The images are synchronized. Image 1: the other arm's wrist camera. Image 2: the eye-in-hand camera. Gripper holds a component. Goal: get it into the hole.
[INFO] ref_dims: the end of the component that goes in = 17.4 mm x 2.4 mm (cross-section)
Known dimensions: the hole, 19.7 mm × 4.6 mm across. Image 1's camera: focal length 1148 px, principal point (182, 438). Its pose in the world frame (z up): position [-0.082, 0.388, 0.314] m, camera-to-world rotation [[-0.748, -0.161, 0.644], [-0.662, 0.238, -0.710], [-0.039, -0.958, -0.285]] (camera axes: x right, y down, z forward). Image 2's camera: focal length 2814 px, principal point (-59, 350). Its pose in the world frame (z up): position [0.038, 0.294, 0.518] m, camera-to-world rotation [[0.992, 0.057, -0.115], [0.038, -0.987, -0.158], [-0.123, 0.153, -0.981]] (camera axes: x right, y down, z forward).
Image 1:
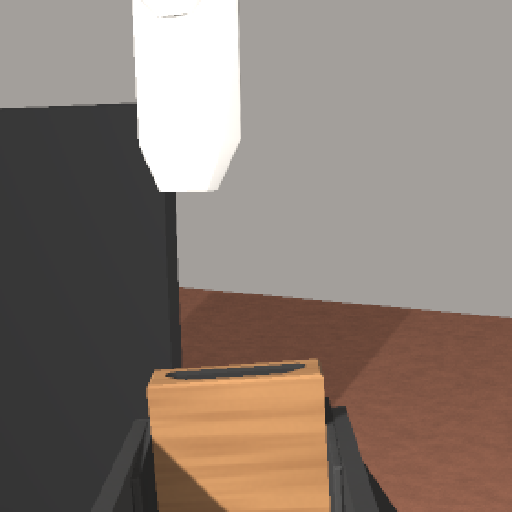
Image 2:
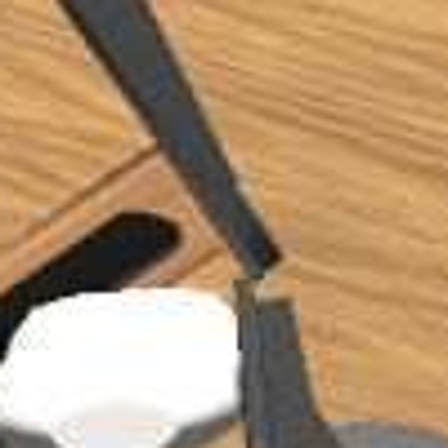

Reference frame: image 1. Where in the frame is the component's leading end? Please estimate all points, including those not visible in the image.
(186, 191)
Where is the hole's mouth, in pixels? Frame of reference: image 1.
(235, 372)
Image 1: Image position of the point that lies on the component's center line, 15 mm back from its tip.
(182, 80)
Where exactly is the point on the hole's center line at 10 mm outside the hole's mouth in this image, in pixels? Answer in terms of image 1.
(230, 304)
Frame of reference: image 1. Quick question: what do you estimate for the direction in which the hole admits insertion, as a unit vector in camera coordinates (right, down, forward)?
[0.09, 0.95, 0.29]
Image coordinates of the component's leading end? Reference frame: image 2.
(127, 300)
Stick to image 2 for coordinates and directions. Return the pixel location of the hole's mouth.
(73, 283)
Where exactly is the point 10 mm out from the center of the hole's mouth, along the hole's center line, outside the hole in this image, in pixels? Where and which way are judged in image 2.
(68, 295)
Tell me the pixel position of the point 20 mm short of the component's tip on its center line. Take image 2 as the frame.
(122, 352)
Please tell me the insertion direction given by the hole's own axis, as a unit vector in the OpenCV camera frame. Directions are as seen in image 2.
[0.09, -0.12, 0.99]
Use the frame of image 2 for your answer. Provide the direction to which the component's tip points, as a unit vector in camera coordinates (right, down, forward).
[0.08, -0.20, 0.98]
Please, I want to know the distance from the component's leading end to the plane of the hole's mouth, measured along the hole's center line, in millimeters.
26.1
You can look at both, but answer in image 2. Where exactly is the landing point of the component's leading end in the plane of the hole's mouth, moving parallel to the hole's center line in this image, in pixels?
(134, 268)
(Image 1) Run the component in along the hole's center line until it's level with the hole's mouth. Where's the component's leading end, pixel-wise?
(201, 371)
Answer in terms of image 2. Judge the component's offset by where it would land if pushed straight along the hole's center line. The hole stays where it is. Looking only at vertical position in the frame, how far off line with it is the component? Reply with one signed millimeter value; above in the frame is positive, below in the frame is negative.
+1.3 mm
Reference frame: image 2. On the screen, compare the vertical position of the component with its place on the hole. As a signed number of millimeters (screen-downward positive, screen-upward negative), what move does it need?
+1.3 mm
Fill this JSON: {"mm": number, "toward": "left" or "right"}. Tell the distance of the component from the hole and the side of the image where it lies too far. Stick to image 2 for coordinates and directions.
{"mm": 5.3, "toward": "right"}
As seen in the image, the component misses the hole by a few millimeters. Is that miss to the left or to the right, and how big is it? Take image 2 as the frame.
To the right, 5.3 mm
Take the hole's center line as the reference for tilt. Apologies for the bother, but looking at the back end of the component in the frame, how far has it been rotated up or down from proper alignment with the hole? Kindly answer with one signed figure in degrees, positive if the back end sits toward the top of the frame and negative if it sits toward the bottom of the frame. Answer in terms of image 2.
-4.7°
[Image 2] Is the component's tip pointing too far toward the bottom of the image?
No
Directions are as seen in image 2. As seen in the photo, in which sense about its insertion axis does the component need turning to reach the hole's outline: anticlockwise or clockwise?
anticlockwise
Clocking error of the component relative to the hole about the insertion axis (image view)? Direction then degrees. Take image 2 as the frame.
CW 30.3 deg
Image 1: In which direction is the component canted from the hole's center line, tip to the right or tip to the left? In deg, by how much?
2.7° left
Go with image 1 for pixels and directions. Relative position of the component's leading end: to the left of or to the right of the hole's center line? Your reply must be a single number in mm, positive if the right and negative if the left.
-5.0
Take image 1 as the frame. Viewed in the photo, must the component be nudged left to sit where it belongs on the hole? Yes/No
No
